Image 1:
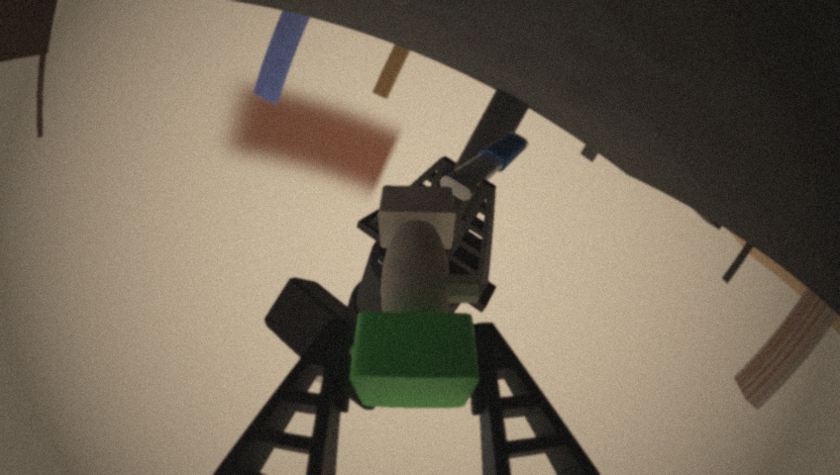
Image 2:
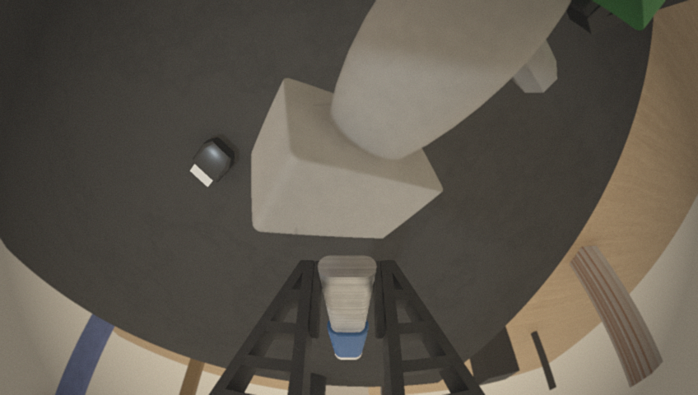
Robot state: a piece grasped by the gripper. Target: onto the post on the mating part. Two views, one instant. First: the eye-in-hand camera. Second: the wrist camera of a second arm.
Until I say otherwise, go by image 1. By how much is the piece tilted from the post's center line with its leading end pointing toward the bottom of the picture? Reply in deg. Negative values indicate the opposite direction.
-14
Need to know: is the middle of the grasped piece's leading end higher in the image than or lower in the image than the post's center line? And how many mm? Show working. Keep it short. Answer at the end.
Leading end at (416, 203), post at (455, 188)
Gap along the axis ≈ 28.0 mm
Pushed straight on, it lands at (445, 183)
Its miss has a component of 3.1 px toward the top of the picture
Scale that way ≈ 1.99 px/mm
Offset = 3.1 / 1.99 = 1.6 mm
Answer: higher, 1.6 mm
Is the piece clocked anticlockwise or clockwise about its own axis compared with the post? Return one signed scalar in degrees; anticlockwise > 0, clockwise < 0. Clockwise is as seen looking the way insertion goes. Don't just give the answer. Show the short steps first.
Across its leading end, its midline runs from (383, 202) to (450, 204)
Matched to the post, that would run from (384, 195) to (448, 211)
So it's rolled about 17° anticlockwise
Answer: 17
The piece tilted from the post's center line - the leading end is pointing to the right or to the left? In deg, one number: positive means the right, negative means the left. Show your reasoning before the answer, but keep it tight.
Leading end at (416, 203)
50 mm back along its center line: (415, 310)
If it were straight, that would be at (330, 265)
The difference has a component of 71.5 px to the right
At about 3.08 px/mm, that's 71.5 / 3.08 = 23.2 mm
Its tail end leans asin(23.2 / 50) = 28° that way, so its leading end points to the left
Answer: -28
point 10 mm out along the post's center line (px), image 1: (446, 194)
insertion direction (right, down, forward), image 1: [0.48, -0.43, 0.77]
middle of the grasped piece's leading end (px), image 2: (319, 195)
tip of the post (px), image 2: (347, 266)
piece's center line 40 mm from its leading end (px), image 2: (474, 10)
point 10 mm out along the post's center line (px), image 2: (346, 246)
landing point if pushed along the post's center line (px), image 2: (328, 267)
